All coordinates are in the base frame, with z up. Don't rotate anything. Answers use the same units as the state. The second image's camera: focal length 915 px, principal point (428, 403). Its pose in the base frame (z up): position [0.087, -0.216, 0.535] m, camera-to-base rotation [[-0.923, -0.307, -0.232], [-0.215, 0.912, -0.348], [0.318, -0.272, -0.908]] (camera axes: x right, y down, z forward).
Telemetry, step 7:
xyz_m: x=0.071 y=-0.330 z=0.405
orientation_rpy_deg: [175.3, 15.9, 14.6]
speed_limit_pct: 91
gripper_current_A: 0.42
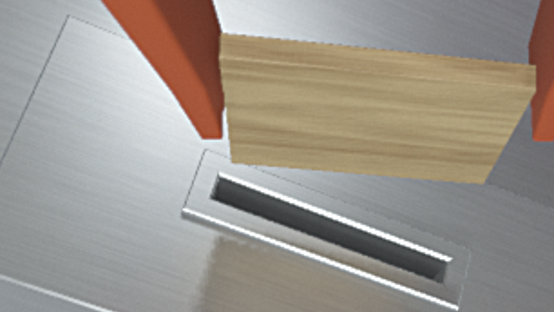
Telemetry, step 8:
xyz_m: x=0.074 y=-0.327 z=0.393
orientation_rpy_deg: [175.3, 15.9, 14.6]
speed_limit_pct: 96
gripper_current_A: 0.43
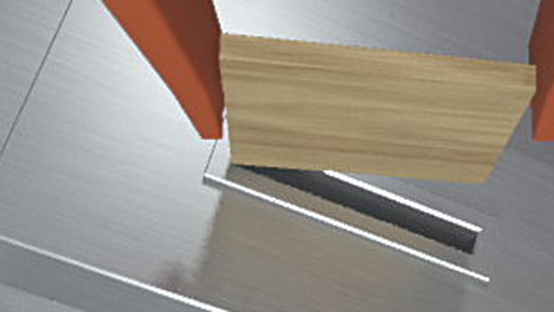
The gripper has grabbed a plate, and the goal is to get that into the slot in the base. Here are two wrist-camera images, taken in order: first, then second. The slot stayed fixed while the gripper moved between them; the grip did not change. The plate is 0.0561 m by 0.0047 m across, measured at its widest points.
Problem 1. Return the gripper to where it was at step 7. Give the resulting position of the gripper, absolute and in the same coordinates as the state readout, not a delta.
x=0.071 y=-0.330 z=0.405
